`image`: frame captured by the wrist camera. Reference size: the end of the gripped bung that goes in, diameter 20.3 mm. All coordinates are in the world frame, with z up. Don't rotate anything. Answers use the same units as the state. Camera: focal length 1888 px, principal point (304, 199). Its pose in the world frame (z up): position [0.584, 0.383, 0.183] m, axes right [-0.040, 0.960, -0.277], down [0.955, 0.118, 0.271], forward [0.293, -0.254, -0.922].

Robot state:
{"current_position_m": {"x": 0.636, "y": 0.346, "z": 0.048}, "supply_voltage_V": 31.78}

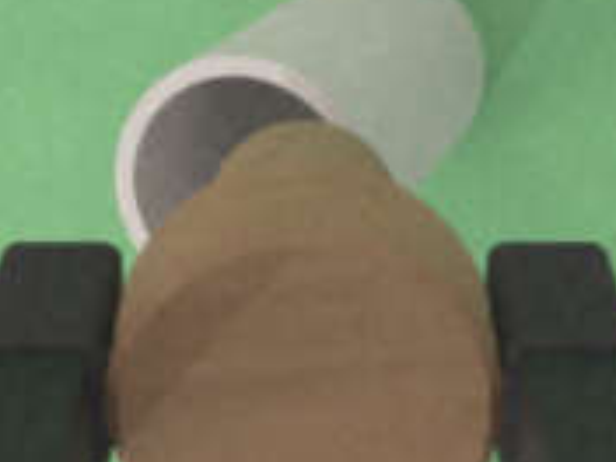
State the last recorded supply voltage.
31.78 V

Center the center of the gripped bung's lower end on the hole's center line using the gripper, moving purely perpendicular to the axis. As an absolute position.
{"x": 0.636, "y": 0.339, "z": 0.048}
